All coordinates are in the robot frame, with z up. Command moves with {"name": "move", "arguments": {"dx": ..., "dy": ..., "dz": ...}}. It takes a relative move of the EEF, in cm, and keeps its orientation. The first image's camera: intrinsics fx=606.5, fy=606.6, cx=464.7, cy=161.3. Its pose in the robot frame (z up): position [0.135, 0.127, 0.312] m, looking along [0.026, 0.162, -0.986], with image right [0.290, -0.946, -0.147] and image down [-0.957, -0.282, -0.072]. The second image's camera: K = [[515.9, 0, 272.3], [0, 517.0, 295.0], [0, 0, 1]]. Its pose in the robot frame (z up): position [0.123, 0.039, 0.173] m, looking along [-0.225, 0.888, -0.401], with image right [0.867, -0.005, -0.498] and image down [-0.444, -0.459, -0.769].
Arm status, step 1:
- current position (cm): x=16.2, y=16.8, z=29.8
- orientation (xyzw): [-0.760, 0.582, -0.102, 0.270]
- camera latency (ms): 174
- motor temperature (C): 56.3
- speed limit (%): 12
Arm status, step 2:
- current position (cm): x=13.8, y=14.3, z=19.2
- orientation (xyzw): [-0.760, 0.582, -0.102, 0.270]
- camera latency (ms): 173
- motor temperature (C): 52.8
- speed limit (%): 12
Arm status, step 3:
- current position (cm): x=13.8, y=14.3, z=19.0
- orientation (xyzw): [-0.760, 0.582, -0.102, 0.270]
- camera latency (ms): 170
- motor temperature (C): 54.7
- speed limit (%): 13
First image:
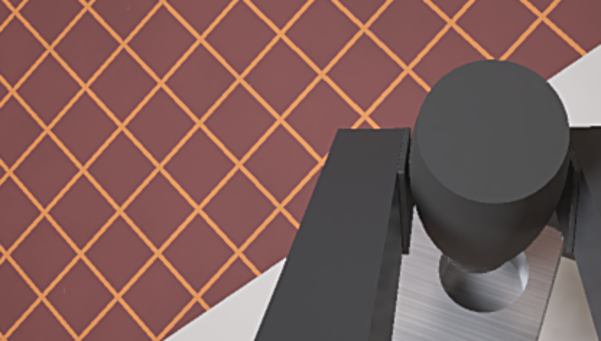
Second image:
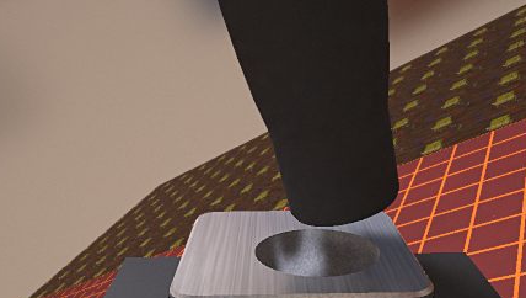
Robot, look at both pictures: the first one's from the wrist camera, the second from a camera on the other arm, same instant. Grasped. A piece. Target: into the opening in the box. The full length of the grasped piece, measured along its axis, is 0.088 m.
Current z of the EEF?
19.0 cm
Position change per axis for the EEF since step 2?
x=0.0, y=0.0, z=-0.2
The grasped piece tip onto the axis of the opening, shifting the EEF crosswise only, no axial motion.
{"name": "move", "arguments": {"dx": -0.5, "dy": -0.4, "dz": 0.3}}
